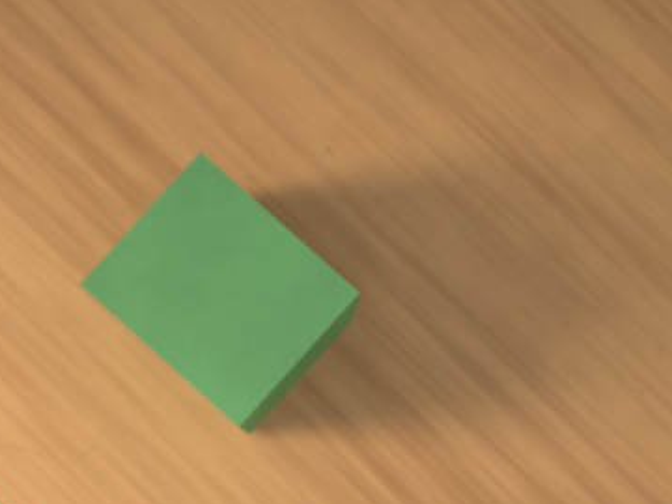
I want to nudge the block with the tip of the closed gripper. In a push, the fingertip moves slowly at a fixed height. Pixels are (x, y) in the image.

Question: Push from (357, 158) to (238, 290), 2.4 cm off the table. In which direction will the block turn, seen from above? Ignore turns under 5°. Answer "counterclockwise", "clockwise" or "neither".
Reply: neither
